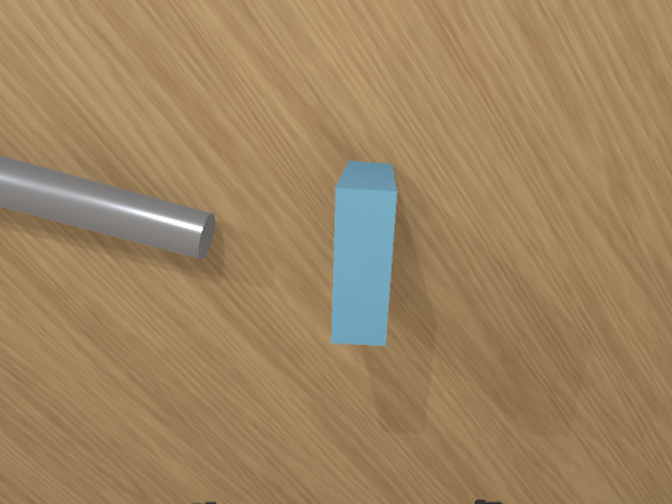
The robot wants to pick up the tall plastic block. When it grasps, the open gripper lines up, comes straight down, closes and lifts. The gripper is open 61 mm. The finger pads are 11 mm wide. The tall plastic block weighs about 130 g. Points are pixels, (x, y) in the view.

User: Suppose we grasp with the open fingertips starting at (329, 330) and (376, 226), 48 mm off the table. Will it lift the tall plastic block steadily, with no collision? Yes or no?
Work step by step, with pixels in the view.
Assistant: Way in: a finger hits the tall plastic block at (366, 241).
Answer: No
